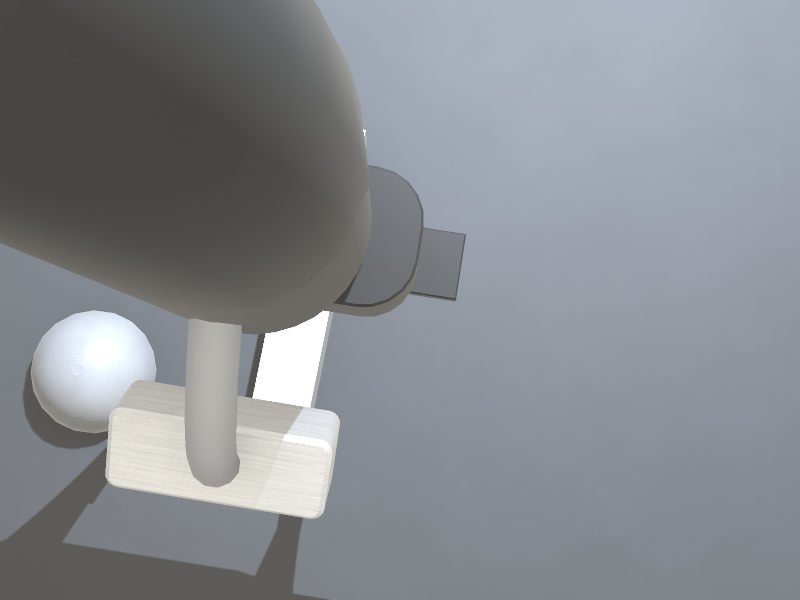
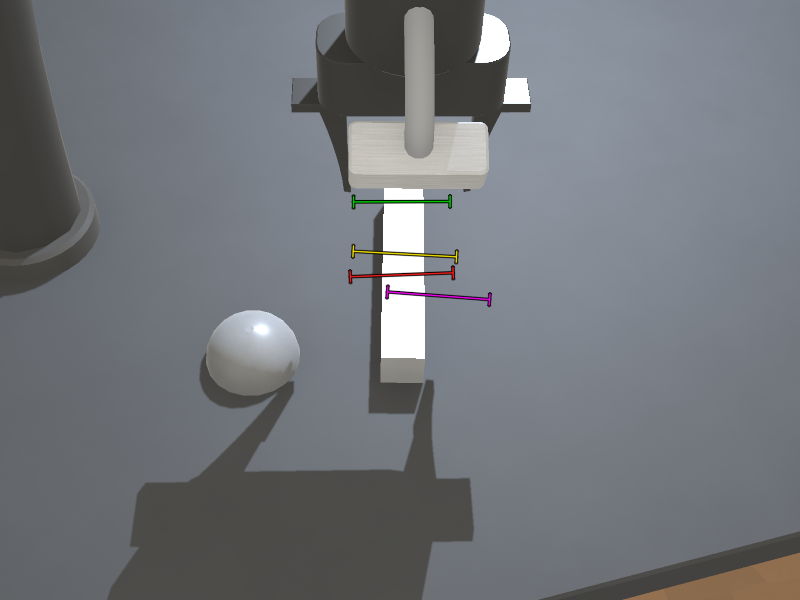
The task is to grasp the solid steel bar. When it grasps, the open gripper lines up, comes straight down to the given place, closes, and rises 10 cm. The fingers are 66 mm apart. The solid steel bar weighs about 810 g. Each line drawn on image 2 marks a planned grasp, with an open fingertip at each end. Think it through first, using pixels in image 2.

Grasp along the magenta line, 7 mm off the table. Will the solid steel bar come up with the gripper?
Open fingertips: (387, 291) and (489, 299)
Way in: a finger hits the solid steel bar at (385, 277).
Answer: No
